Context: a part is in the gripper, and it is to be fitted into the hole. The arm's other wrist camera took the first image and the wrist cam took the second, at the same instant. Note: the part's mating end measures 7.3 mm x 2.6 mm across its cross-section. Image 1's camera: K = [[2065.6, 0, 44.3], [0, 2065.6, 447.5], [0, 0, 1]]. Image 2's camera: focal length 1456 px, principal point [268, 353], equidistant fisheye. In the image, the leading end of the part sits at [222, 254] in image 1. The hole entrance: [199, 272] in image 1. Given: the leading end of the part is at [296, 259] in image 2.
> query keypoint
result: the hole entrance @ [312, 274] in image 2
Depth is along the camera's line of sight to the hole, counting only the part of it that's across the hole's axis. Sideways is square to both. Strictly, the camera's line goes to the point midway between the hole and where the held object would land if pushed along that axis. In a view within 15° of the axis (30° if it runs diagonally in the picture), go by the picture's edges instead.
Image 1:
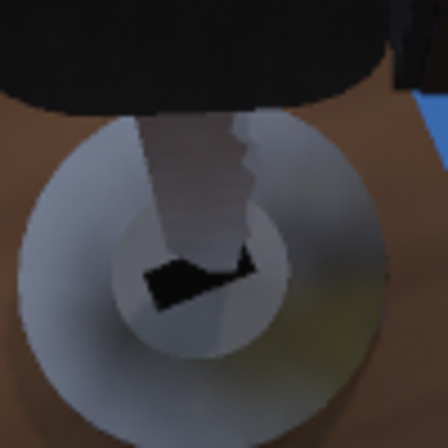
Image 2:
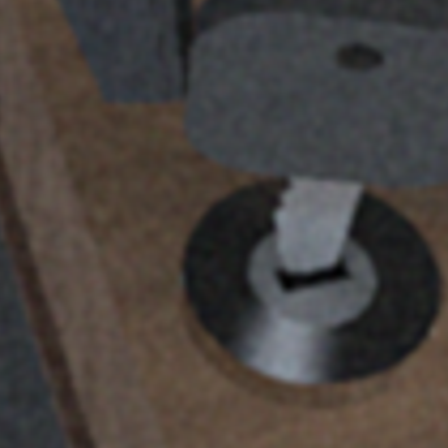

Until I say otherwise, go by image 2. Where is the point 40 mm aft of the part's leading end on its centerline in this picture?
[356, 50]

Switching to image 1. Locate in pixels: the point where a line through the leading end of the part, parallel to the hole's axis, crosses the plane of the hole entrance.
[226, 264]

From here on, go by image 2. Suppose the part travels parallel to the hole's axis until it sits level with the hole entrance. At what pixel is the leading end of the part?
[293, 276]

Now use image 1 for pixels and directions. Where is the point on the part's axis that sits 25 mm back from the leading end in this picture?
[182, 54]

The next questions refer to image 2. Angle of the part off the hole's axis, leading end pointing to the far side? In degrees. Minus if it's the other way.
15

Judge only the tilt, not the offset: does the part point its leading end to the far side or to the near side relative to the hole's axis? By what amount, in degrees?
far side, 15°

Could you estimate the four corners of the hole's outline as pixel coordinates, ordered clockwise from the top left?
[271, 269], [342, 255], [353, 279], [282, 294]

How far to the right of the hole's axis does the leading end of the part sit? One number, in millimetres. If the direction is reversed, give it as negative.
-2

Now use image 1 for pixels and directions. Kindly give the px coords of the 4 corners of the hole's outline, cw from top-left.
[141, 273], [241, 232], [257, 272], [157, 313]

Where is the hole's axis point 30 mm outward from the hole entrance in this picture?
[142, 150]

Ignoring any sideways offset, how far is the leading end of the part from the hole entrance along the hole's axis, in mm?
3 mm

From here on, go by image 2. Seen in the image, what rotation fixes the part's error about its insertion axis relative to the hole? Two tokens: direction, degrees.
anticlockwise 22

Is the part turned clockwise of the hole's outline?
Yes.

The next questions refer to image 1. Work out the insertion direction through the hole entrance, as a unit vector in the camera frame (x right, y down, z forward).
[0.19, 0.17, 0.97]

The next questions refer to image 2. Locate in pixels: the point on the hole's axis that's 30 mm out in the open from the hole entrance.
[358, 65]

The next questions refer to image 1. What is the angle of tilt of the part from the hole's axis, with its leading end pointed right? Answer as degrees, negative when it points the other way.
-6
